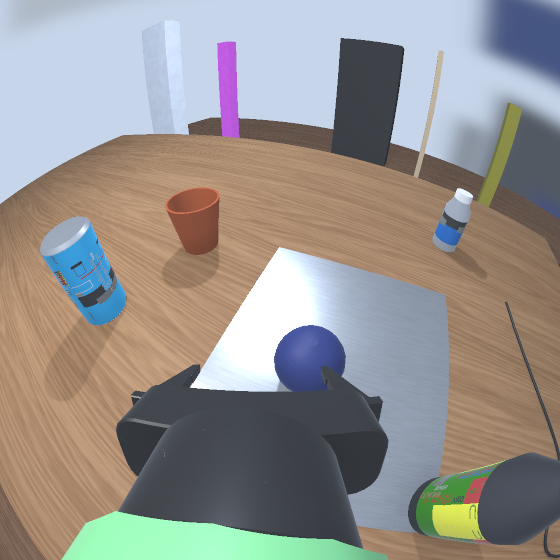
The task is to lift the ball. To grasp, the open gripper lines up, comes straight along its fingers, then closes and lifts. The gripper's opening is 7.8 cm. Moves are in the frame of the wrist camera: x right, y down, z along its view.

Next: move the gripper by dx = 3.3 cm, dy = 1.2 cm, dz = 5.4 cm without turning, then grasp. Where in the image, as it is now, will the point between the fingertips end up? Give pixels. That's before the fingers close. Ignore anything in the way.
(304, 361)

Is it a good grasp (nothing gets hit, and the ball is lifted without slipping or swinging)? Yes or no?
Yes
